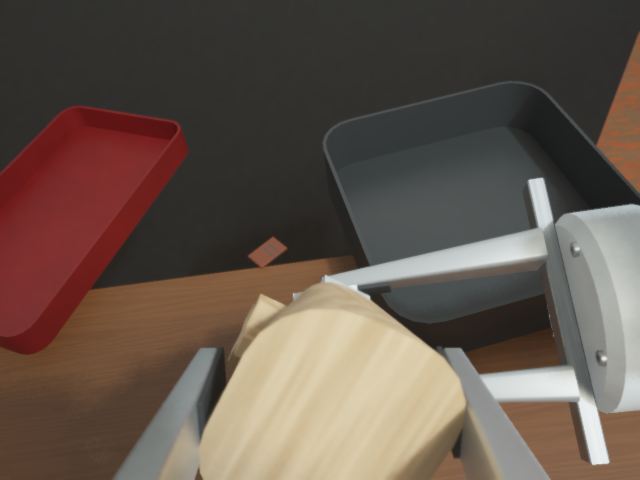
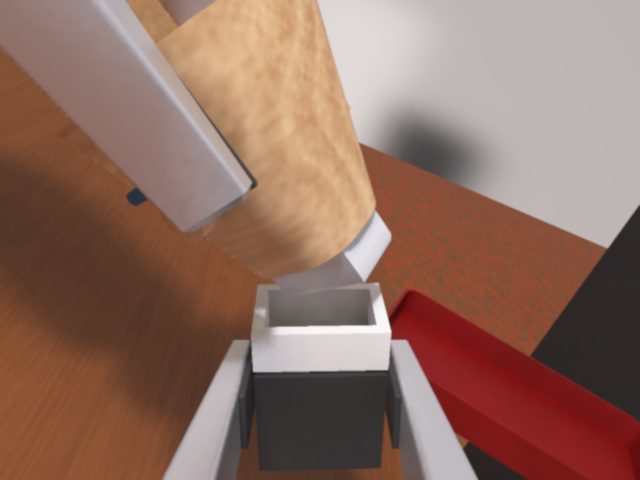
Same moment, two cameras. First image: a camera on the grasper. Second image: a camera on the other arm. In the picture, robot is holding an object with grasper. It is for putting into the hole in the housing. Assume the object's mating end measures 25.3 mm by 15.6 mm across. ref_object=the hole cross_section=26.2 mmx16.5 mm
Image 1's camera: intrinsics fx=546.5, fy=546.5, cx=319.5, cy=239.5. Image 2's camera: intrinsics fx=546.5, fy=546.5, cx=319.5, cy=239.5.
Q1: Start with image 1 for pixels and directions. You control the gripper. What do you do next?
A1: Tilt the object's back end 34.3° up in the image, pivoting on its tip. Twist it 35.3° counterclockwise, as seen from its back end. Shift the object 4.7 mm down in the image. Then slide it straight in.
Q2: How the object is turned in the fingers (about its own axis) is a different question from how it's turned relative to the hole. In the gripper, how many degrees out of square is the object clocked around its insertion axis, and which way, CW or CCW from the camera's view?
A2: 27.2° CW
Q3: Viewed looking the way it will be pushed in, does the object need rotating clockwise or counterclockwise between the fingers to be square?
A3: counterclockwise
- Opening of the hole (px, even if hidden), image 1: [330, 335]
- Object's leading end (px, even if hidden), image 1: [329, 316]
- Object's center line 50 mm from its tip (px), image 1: [329, 411]
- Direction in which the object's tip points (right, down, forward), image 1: [0.02, -0.31, 0.95]
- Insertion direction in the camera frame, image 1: [0.04, 0.28, 0.96]
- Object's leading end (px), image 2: [339, 269]
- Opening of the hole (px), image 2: [319, 306]
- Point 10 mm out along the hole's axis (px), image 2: [319, 271]
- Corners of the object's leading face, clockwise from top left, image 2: [319, 258], [391, 239], [364, 282], [291, 297]
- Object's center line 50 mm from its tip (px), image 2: [207, 89]
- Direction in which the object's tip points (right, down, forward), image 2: [0.56, 0.76, 0.33]
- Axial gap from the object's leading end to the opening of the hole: 10.7 mm
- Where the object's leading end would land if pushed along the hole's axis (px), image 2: [338, 307]
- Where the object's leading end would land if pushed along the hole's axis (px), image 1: [329, 321]
